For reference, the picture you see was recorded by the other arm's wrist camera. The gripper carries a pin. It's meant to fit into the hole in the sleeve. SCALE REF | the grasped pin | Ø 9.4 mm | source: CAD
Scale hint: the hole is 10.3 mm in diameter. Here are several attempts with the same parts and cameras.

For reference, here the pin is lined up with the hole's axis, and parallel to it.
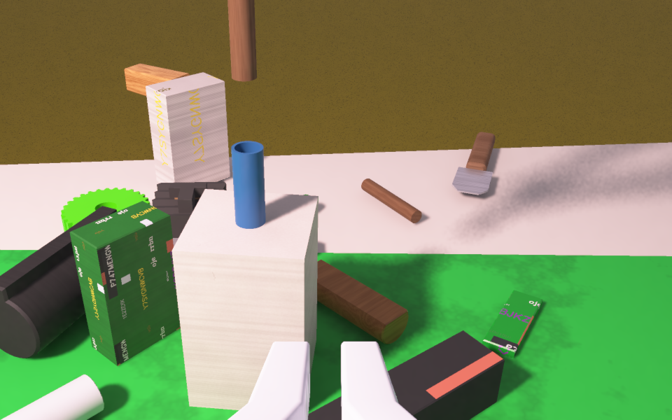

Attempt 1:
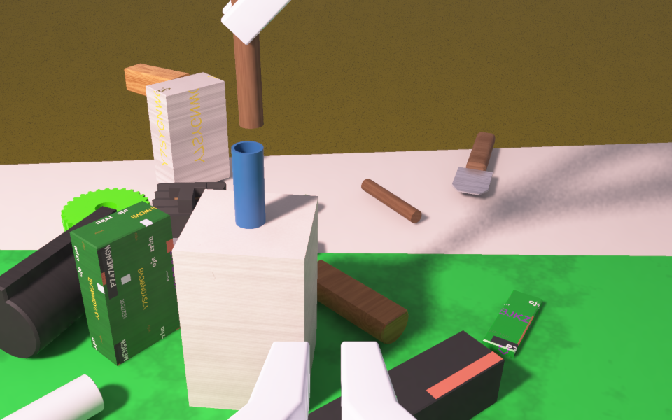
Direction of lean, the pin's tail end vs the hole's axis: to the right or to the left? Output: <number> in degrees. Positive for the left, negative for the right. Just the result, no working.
1

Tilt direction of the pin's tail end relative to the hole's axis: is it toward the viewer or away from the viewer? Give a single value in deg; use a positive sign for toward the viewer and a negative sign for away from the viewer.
-3

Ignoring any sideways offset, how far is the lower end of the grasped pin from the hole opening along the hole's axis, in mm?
10 mm

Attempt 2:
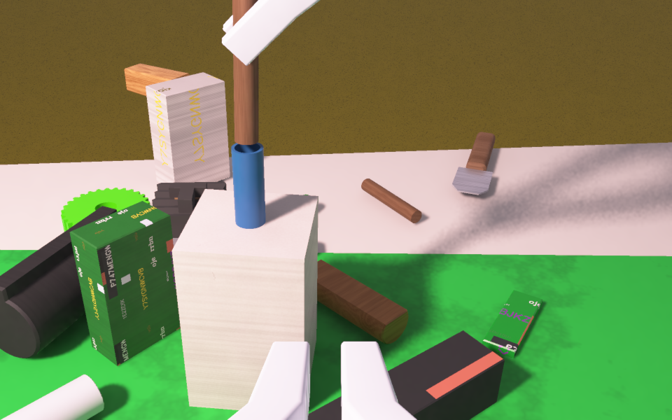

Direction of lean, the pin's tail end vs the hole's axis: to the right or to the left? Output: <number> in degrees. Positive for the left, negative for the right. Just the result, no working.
-2

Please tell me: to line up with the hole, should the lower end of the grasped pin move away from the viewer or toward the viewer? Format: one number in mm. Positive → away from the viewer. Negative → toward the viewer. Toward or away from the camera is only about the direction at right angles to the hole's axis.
0

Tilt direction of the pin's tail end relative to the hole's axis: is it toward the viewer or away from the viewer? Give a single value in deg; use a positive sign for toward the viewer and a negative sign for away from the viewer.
-2

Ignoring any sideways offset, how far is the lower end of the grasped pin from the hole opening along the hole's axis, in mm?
3 mm

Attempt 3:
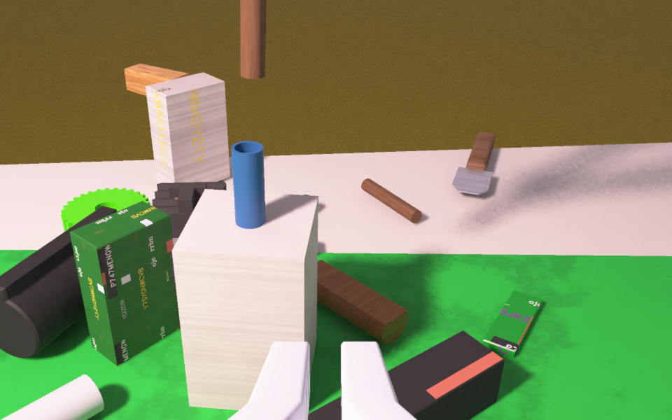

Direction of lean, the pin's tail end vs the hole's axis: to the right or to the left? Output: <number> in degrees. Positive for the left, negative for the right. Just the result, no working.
-3

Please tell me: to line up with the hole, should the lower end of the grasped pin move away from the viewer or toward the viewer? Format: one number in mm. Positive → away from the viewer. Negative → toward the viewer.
-6

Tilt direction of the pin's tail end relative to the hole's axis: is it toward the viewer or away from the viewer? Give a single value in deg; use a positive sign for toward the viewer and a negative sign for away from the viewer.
-1

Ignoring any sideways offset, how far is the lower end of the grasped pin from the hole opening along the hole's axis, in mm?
27 mm

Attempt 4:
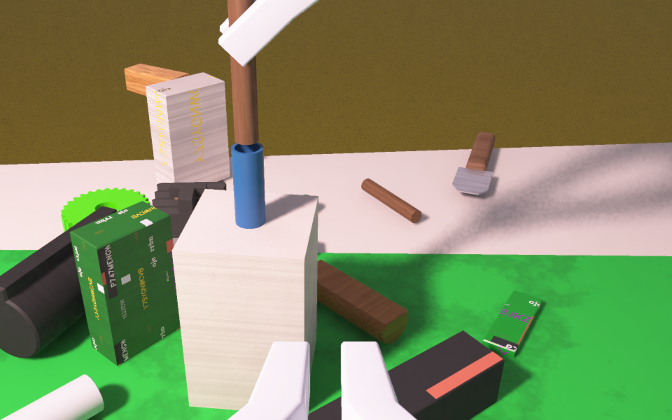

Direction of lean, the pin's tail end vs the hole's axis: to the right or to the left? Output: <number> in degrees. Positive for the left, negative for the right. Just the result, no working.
0

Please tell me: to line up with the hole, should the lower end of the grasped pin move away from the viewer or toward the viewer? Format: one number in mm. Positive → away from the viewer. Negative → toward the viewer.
0

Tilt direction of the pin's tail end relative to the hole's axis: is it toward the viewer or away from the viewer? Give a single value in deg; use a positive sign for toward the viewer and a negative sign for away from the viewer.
0

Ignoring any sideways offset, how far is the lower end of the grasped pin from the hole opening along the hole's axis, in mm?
3 mm
